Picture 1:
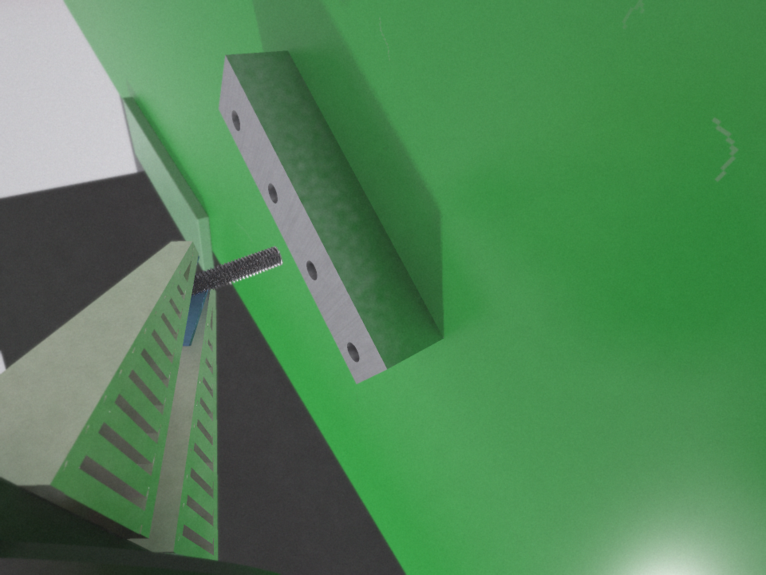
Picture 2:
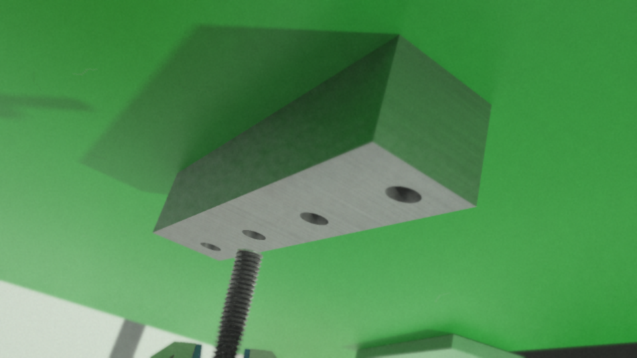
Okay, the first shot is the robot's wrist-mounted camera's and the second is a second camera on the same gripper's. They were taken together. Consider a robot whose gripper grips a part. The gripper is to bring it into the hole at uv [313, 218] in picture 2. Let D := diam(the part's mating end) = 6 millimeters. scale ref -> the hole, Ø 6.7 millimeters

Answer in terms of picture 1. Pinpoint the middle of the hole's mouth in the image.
(311, 270)

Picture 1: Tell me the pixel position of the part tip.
(278, 255)

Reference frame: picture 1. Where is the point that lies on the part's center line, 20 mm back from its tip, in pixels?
(208, 279)

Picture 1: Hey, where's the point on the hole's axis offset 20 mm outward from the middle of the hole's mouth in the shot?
(252, 291)

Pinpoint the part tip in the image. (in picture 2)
(250, 252)

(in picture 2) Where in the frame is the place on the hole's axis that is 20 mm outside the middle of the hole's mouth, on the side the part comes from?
(289, 305)

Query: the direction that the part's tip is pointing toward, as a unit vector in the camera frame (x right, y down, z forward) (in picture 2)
[0.19, -0.91, 0.36]

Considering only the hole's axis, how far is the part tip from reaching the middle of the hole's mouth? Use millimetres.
12 mm

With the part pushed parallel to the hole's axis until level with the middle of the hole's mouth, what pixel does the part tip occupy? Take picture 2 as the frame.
(266, 203)

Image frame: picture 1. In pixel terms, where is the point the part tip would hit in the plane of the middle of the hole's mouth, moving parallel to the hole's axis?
(313, 243)

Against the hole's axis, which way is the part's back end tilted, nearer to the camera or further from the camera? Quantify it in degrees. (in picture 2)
further, 2.8°

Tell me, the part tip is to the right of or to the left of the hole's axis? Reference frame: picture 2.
left

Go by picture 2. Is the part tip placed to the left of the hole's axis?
yes

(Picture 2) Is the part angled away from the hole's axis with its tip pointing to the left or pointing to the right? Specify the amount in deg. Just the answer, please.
left, 4.5°

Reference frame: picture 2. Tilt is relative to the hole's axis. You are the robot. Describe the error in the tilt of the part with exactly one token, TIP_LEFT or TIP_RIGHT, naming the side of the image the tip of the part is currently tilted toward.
TIP_LEFT

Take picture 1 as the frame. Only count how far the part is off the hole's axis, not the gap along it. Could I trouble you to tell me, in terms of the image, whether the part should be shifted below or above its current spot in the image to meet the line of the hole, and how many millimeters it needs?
Below, 8 mm
